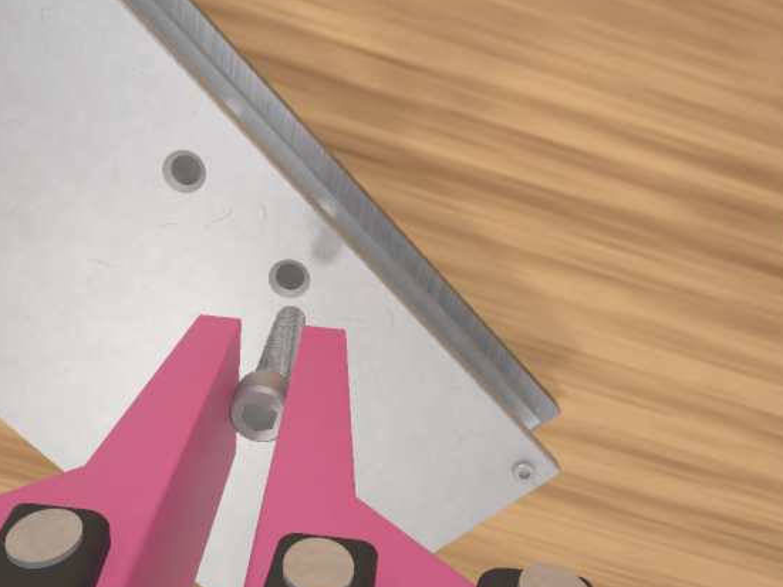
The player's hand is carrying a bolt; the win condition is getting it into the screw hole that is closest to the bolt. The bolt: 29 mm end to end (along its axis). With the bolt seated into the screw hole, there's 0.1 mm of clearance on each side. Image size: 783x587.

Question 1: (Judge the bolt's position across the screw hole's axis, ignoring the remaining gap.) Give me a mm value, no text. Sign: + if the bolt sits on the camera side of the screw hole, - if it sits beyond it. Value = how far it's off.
-1.3

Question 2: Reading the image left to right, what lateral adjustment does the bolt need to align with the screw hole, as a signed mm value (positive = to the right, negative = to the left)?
-2.3 mm

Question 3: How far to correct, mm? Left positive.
2.3 mm

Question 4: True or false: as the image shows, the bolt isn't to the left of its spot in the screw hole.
True

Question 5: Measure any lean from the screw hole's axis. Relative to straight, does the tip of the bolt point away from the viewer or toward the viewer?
away

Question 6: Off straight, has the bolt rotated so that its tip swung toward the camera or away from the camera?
Away from the camera

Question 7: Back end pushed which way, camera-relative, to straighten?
Away from the camera.
